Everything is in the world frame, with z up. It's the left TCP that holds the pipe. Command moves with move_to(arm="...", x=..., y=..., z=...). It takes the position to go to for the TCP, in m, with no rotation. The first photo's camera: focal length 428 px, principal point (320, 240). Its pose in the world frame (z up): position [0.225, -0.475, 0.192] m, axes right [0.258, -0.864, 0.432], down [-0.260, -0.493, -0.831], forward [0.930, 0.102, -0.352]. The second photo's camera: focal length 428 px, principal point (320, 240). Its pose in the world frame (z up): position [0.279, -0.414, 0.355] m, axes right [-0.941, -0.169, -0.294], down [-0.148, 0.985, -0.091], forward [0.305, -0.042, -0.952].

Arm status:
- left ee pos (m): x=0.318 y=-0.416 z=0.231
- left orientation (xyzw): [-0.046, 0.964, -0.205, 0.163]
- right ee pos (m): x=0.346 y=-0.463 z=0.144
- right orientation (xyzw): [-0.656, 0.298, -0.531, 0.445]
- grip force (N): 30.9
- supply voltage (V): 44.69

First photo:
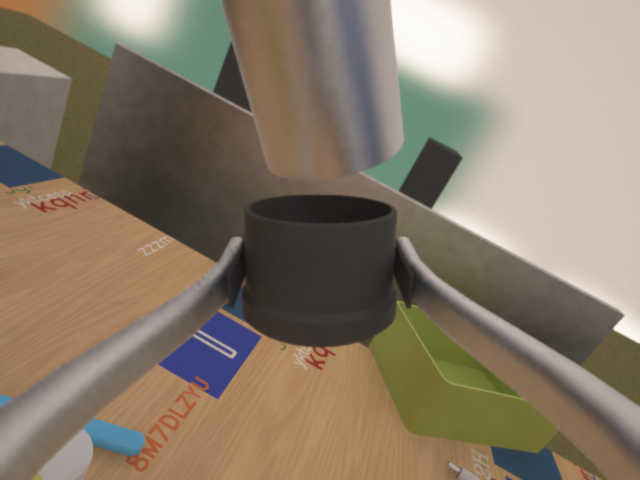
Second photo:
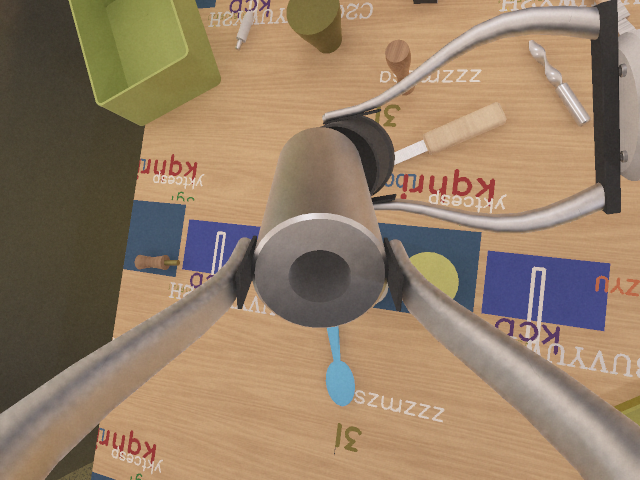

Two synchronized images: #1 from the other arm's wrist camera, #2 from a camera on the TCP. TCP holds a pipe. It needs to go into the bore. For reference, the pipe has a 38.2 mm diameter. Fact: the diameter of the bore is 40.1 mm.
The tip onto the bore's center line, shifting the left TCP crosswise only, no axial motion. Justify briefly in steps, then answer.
Now at x=0.318 y=-0.416 z=0.231
Move by x=-0.003 y=0.003 z=-0.001
x: 0.318 - 0.003 = 0.315
y: -0.416 + 0.003 = -0.413
z: 0.231 - 0.001 = 0.230
Answer: move_to(arm="left", x=0.315, y=-0.413, z=0.230)
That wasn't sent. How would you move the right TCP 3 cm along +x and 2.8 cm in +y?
move_to(arm="right", x=0.376, y=-0.435, z=0.144)
